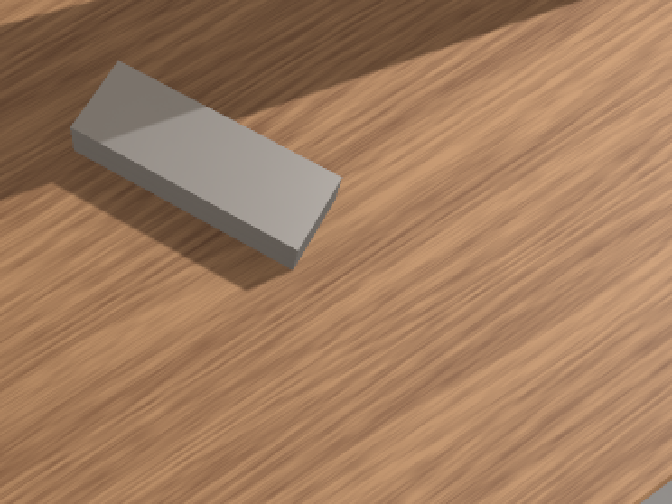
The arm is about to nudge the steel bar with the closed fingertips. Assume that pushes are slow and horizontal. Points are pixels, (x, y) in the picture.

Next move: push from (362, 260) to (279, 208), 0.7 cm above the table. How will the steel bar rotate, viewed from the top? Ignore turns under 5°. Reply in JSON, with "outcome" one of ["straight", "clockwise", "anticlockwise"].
{"outcome": "straight"}
